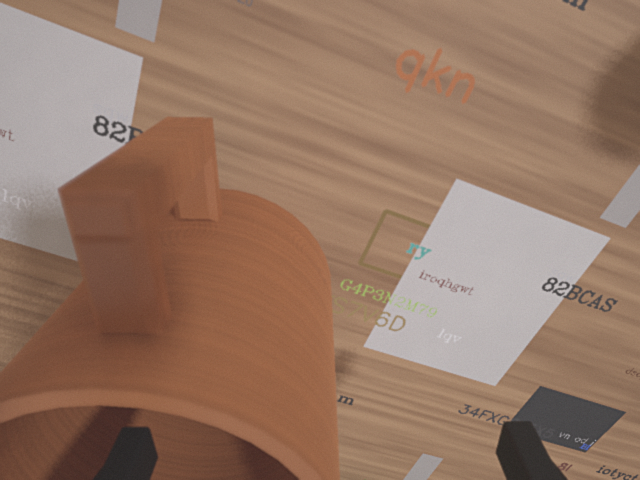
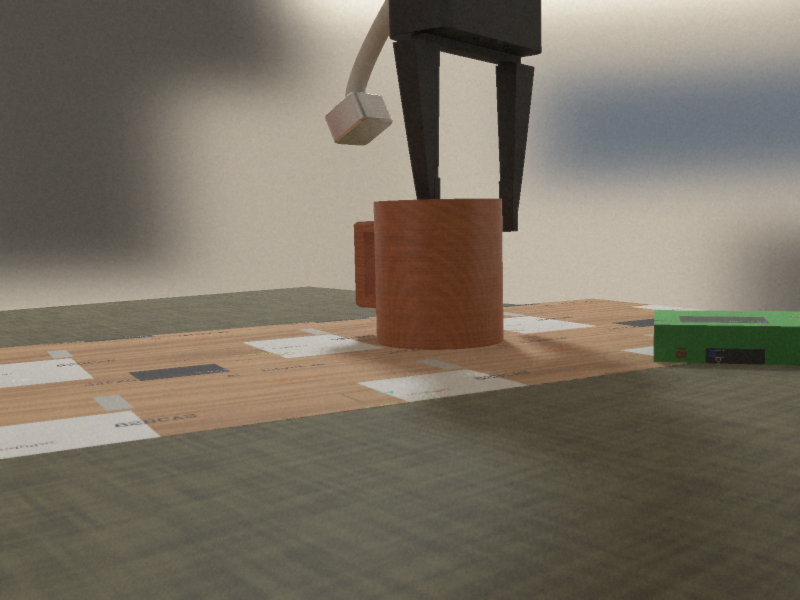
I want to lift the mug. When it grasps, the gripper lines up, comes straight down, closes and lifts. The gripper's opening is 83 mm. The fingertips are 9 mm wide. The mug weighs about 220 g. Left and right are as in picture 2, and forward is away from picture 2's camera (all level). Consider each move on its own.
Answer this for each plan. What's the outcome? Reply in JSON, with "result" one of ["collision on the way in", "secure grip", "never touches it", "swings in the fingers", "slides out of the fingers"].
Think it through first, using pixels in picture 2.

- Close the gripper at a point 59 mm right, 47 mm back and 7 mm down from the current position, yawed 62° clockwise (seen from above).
Open fingertips: [508, 244] and [648, 242]
Their height above the table: 60 mm
Way in: a finger hits the mug at [496, 199].
Answer: {"result": "collision on the way in"}

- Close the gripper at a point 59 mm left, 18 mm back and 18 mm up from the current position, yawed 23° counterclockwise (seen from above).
Open fingertips: [359, 207] and [399, 207]
Their height above the table: 84 mm
Way in: clear.
The fingers overlap it by 4 mm from their tips.
They meet a corner or a slope.
That's too steep for friction to hold.
Answer: {"result": "slides out of the fingers"}

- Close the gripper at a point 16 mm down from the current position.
Open fingertips: [434, 260] and [506, 254]
Their height above the table: 50 mm
Way in: clear.
The fingers overlap it by 37 mm from their tips.
Width at the pads: 3 mm
Once gripped, the pads press on it head-on.
Weight: about 220 g
Center of mass: [431, 281], 38 mm horizontally from the middle of where it's gripped
The pads can hold that.
Answer: {"result": "secure grip"}

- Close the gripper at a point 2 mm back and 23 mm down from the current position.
Open fingertips: [435, 271] and [507, 264]
Their height above the table: 44 mm
Way in: clear.
The fingers overlap it by 44 mm from their tips.
Width at the pads: 3 mm
Once gripped, the pads press on it head-on.
Weight: about 220 g
Center of mass: [431, 281], 39 mm horizontally from the middle of where it's gripped
The pads can hold that.
Answer: {"result": "secure grip"}

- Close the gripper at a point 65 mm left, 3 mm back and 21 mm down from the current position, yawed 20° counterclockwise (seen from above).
Open fingertips: [350, 271] and [395, 263]
Their height above the table: 46 mm
Way in: clear.
The fingers overlap it by 30 mm from their tips.
Width at the pads: 14 mm
Once gripped, the pads press on it head-on.
Weight: about 220 g
Center of mass: [431, 281], 45 mm horizontally from the middle of where it's gripped
The pads can hold that.
Answer: {"result": "secure grip"}
